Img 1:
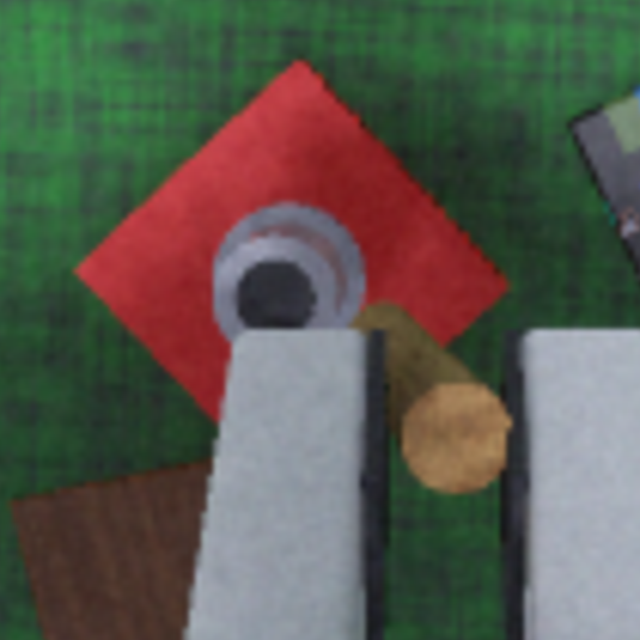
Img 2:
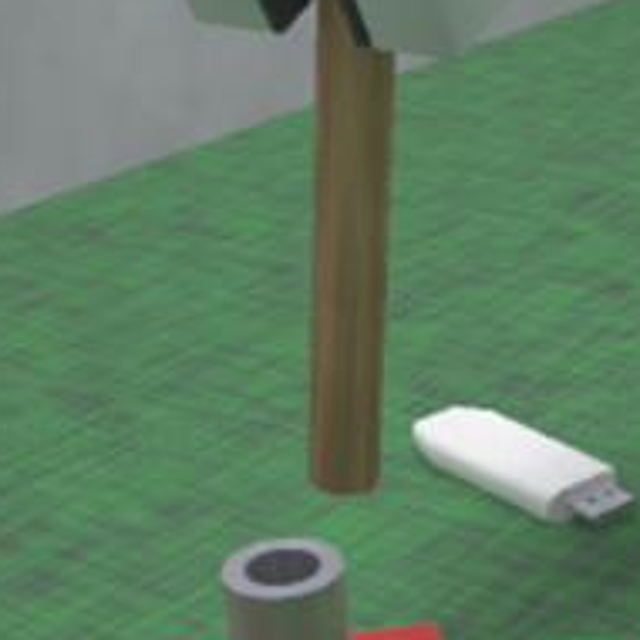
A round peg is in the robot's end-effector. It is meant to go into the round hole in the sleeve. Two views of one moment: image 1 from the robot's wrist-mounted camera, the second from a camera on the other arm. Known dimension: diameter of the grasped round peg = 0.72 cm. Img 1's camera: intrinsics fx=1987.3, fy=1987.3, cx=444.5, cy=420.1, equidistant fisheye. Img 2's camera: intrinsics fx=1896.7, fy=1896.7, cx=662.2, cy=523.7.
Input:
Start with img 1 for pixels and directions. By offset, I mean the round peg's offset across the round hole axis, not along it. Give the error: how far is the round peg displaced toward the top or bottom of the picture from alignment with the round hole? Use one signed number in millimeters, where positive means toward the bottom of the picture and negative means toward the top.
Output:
+2.2 mm

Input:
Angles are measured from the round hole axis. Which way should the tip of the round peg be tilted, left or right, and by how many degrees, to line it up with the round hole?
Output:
Right, 6.0 degrees

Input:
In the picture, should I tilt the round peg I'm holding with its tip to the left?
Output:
No

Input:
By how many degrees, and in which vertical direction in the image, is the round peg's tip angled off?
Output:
2.1° down

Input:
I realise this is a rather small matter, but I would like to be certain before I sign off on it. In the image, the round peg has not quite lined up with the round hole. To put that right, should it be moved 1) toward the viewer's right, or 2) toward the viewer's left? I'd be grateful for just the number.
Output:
2

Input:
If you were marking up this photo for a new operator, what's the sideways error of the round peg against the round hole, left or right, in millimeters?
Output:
Right, 11.5 mm
